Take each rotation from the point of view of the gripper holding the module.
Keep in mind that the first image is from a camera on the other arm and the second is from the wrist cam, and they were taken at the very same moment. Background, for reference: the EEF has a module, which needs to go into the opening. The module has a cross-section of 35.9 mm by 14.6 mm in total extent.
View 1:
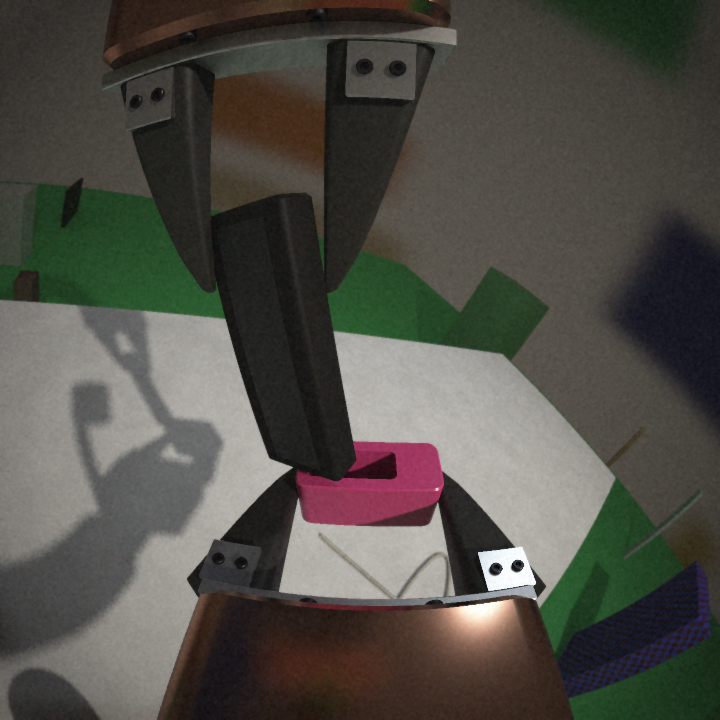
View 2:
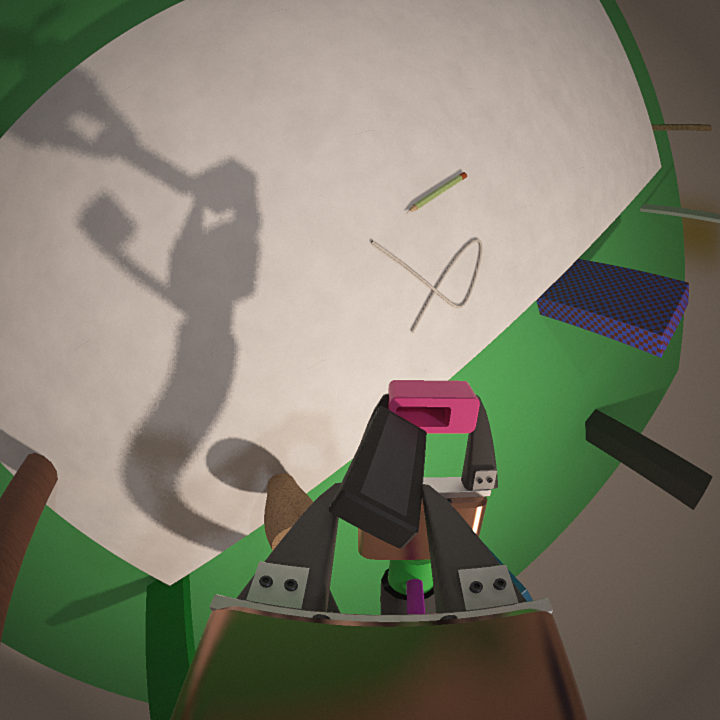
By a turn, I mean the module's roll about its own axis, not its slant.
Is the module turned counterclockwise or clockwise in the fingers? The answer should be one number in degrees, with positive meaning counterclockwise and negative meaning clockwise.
-27

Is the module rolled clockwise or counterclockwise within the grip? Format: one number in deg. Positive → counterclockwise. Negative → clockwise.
-27
